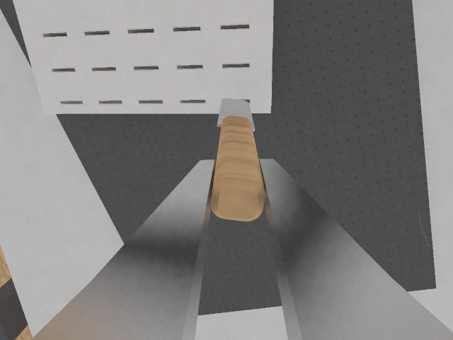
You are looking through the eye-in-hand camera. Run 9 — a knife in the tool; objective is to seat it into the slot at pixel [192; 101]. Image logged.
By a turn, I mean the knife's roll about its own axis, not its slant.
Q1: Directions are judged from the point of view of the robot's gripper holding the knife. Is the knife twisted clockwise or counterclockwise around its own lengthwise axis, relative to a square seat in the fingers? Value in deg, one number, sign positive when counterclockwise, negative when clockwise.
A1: -9
